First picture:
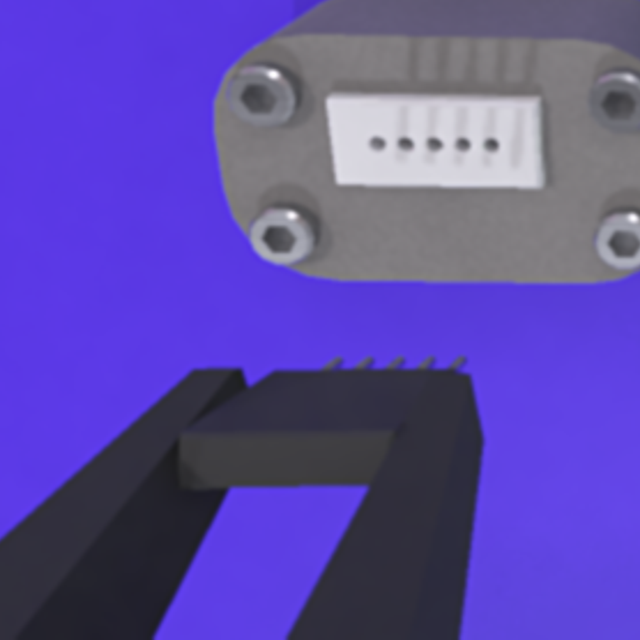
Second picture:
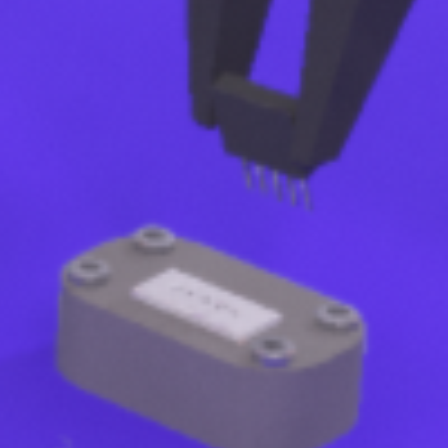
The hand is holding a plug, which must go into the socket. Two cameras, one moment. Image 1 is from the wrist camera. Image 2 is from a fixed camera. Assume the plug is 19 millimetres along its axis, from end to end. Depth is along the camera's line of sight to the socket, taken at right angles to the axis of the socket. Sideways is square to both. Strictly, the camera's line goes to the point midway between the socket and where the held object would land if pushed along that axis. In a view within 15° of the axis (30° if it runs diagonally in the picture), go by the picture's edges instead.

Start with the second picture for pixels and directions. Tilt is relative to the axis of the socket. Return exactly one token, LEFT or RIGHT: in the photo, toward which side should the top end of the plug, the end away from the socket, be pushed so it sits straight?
RIGHT

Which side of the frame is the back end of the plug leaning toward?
Left

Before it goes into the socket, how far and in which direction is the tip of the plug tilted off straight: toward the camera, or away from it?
15.4° away from the camera

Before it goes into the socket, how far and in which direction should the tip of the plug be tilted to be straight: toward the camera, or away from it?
15.4° toward the camera

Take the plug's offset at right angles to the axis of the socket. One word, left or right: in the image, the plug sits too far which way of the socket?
right

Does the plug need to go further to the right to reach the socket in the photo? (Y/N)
N

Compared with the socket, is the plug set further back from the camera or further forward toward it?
Further back

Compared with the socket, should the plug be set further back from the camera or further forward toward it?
Further forward

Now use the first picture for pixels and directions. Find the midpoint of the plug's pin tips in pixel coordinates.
(399, 361)

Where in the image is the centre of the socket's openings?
(434, 145)

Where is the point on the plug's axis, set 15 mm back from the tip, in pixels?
(314, 435)

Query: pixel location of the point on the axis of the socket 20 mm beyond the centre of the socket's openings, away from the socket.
(327, 276)

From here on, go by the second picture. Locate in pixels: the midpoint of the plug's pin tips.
(280, 198)

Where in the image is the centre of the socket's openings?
(206, 299)

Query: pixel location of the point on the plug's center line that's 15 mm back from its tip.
(262, 114)

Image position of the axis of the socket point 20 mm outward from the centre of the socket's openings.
(215, 166)

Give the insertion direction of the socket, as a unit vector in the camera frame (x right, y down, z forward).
[-0.01, 0.91, 0.42]

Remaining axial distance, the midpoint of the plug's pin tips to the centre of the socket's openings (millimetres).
10.3 mm

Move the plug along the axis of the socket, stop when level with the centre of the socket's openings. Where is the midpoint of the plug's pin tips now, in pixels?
(275, 265)

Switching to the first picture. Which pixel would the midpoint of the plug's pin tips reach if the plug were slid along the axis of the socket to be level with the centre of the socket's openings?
(445, 288)
